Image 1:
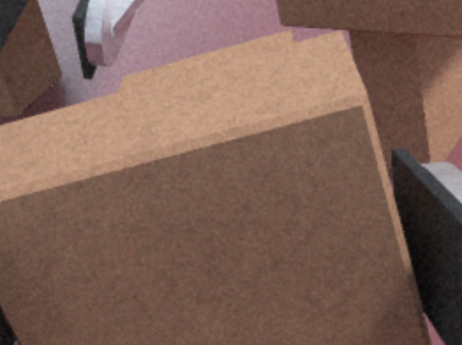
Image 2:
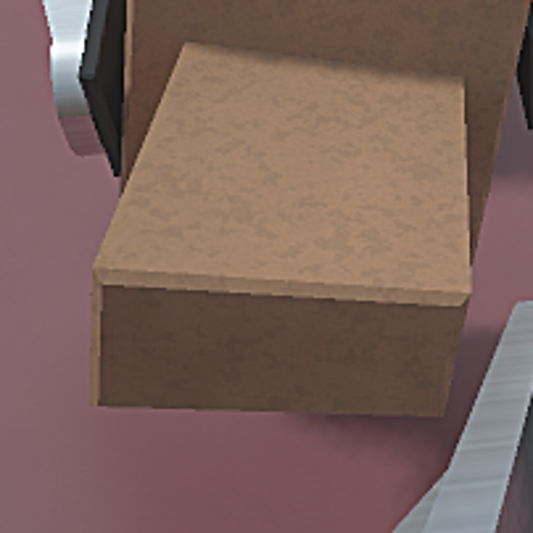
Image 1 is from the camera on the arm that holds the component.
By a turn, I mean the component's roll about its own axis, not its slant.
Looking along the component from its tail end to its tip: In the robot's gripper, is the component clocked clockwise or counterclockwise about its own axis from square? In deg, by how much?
Counterclockwise, 12.8 degrees
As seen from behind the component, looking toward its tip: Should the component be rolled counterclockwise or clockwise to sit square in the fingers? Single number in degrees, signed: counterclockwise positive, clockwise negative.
-12.8
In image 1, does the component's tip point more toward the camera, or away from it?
Away
